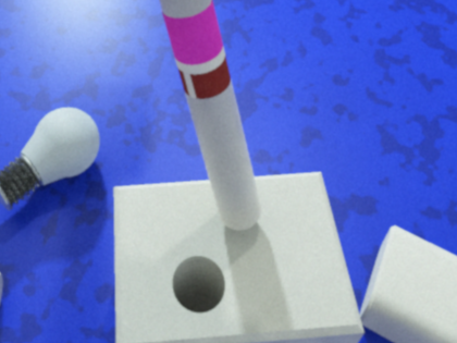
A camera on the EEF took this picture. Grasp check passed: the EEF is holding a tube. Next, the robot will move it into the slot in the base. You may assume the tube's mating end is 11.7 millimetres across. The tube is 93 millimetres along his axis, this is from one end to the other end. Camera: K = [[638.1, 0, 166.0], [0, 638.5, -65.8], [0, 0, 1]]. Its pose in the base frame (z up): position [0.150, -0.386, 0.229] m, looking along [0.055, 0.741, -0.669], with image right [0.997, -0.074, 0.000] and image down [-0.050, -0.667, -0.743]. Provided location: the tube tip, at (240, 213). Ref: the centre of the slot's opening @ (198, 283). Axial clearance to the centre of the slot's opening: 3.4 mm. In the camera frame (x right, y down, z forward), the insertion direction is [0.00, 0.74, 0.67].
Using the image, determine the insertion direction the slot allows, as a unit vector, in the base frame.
[0.00, 0.00, -1.00]
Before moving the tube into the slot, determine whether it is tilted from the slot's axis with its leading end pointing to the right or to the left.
right
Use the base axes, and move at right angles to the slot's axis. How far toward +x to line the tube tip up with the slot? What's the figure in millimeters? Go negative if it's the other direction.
-13.2
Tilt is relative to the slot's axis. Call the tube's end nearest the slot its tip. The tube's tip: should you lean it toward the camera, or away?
away
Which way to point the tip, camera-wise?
Away from the camera.
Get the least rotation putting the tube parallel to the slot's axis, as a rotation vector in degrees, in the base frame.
[16, 12, 0]
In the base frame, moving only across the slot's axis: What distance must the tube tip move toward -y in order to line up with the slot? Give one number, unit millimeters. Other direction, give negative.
15.6
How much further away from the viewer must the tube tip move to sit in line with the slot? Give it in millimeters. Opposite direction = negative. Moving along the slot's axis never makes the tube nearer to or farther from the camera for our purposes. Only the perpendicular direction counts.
-18.6
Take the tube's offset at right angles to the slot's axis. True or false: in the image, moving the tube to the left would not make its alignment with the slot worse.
True
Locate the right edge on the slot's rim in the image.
(225, 289)
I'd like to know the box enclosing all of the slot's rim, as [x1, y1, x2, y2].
[172, 255, 225, 312]
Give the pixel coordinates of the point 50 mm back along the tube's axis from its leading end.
(203, 69)
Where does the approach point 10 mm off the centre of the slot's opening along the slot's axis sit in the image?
(200, 268)
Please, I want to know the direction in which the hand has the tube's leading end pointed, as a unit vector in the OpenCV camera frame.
[0.23, 0.87, 0.43]
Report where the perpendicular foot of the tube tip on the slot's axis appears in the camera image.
(199, 278)
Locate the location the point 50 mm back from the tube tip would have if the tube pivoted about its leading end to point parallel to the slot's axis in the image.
(258, 110)
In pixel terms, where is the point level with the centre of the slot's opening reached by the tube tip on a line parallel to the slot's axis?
(239, 219)
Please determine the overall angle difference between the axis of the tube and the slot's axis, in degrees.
20.4°
